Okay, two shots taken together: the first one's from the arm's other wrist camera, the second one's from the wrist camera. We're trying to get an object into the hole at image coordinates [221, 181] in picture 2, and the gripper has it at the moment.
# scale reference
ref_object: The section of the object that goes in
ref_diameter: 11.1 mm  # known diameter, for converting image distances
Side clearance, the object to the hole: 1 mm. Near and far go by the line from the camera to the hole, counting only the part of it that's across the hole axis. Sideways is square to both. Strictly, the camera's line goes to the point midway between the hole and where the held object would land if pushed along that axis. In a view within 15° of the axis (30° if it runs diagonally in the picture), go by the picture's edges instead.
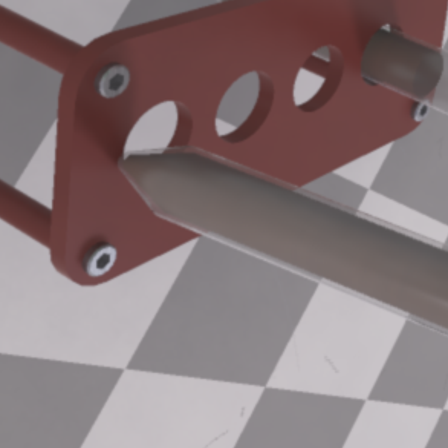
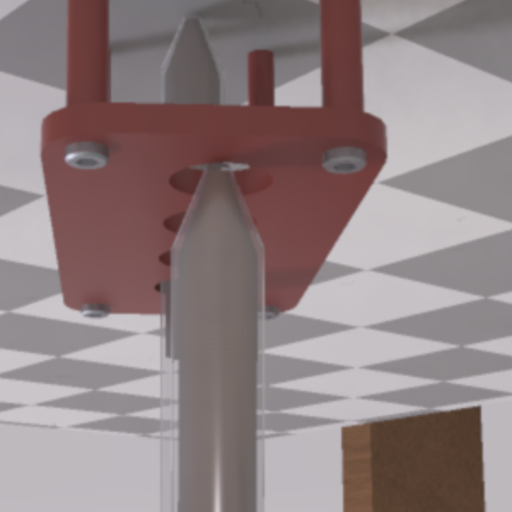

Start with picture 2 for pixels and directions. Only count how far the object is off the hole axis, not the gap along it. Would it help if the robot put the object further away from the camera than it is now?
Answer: Yes
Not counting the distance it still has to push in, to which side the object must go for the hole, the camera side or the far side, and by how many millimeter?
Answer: To the far side, 6.7 mm.
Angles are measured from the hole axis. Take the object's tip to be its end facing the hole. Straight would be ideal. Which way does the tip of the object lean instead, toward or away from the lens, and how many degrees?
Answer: Toward the lens, 8°
